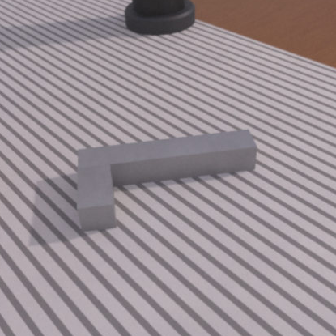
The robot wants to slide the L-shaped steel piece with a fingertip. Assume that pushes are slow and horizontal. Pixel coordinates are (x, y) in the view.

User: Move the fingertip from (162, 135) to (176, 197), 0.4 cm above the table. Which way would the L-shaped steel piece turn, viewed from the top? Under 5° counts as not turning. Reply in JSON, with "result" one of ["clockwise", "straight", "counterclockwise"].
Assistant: {"result": "clockwise"}
